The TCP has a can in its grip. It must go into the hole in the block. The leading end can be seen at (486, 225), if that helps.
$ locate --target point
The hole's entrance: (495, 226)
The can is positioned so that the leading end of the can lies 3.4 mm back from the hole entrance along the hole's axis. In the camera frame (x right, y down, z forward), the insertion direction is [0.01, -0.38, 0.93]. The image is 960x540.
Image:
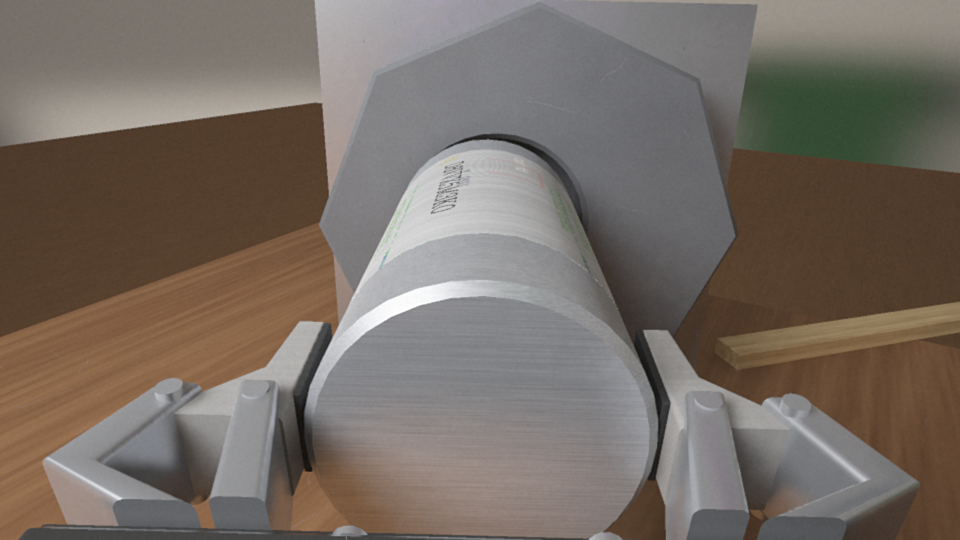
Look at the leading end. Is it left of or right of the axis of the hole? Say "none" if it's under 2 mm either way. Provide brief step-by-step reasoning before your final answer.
Leading end at (486, 225), hole at (495, 226)
Gap along the axis ≈ 3.4 mm
Pushed straight in, it lands at (486, 222)
Its miss has a component of 9.3 px left
Scale that way ≈ 2.63 px/mm
Offset = 9.3 / 2.63 = 3.5 mm
Answer: Left

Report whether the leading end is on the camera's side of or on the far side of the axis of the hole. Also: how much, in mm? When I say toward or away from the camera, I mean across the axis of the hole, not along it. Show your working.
Leading end at (486, 225), hole at (495, 226)
Gap along the axis ≈ 3.4 mm
Pushed straight in, it lands at (486, 222)
Its miss has a component of 3.8 px towards the camera
Scale that way ≈ 2.51 px/mm
Offset = 3.8 / 2.51 = 1.5 mm
Answer: Camera's side, 1.5 mm
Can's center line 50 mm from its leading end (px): (484, 277)
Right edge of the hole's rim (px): (582, 226)
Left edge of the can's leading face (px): (405, 225)
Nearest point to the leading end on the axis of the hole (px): (495, 229)
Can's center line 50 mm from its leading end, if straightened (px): (484, 277)
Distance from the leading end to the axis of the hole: 3.8 mm
